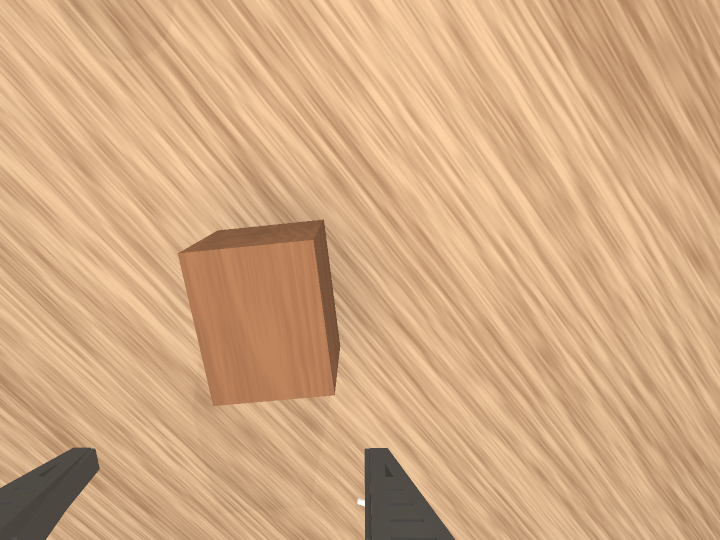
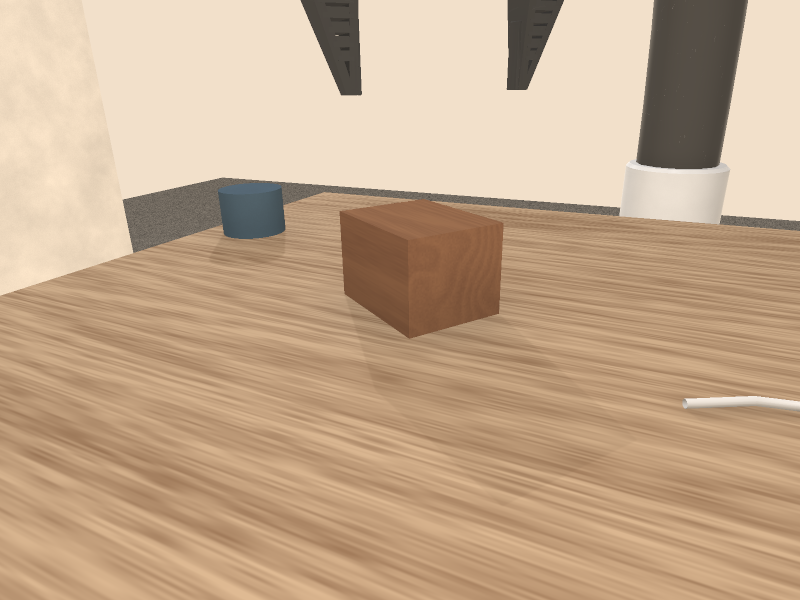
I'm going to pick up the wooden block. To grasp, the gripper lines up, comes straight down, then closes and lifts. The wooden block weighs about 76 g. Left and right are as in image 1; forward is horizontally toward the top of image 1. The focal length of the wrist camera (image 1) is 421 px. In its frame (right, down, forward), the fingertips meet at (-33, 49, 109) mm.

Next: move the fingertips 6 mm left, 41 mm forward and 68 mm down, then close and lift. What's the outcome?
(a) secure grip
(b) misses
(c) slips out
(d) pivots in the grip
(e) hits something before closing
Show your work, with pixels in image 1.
Open fingertips: (170, 244) and (349, 244)
Their height above the table: 27 mm
Way in: clear.
The fingers overlap it by 15 mm from their tips.
Width at the pads: 47 mm
Once gripped, the pads press on it head-on.
Weight: about 76 g
Center of mass: (271, 307), 30 mm horizontally from the middle of where it's gripped
The pads can hold that.
Answer: a

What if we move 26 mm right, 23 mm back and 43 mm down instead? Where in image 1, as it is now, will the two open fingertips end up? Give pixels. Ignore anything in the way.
(249, 426) and (434, 426)
